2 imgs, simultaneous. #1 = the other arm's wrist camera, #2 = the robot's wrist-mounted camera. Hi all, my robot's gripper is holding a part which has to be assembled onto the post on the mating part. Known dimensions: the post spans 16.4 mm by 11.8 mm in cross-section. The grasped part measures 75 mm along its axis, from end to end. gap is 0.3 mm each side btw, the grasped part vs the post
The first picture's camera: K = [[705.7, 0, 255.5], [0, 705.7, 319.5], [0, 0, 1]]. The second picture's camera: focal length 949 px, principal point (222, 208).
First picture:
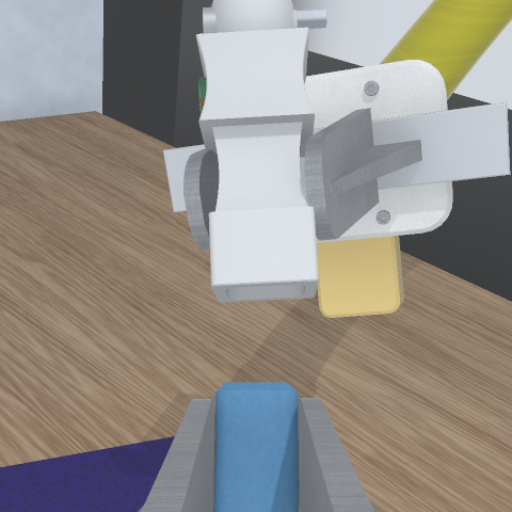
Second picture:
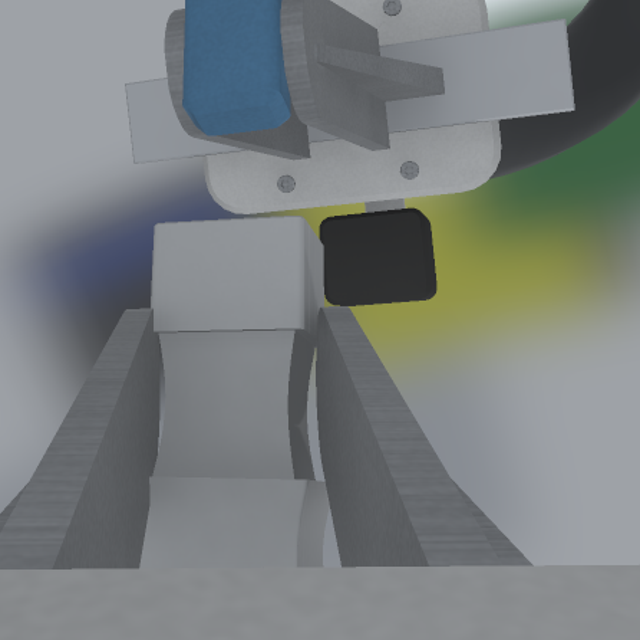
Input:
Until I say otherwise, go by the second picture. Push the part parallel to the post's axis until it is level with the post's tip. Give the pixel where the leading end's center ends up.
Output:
(241, 110)
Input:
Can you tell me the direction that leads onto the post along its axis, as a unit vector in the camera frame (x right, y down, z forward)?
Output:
[0.01, -0.92, 0.39]
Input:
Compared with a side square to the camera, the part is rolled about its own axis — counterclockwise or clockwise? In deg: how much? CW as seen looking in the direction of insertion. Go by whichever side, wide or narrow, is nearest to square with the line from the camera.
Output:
counterclockwise, 15 deg
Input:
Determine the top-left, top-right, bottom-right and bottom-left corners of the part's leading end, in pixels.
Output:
(151, 222), (303, 214), (325, 246), (188, 252)
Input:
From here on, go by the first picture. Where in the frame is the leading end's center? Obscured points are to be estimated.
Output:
(265, 292)
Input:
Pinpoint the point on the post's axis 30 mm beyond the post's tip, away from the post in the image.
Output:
(257, 249)
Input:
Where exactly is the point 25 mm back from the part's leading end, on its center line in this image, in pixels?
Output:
(260, 183)
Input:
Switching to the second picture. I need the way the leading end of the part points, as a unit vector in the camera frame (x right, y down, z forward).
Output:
[0.02, -0.96, 0.29]
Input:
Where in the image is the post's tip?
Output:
(237, 121)
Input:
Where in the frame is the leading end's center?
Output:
(241, 234)
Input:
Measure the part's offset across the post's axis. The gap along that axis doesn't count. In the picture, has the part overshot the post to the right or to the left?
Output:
It has overshot to the right.
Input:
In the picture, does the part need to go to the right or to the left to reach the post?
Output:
It needs to go to the left.
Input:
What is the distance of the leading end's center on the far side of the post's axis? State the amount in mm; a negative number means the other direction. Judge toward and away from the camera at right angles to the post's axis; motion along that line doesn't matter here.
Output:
-4
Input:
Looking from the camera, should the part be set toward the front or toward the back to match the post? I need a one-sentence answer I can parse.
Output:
It should be set toward the back.
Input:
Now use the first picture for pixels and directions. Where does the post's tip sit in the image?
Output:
(257, 385)
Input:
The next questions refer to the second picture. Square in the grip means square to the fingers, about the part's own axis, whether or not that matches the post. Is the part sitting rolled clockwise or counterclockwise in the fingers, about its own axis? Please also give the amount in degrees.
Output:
counterclockwise, 15 deg
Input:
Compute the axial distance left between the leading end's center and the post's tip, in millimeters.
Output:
21 mm
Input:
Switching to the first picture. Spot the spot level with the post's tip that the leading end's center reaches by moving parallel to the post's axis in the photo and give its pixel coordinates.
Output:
(265, 388)
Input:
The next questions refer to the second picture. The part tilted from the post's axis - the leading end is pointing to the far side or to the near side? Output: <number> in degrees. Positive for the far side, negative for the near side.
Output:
-6
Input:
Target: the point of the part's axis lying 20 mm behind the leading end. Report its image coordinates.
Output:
(239, 368)
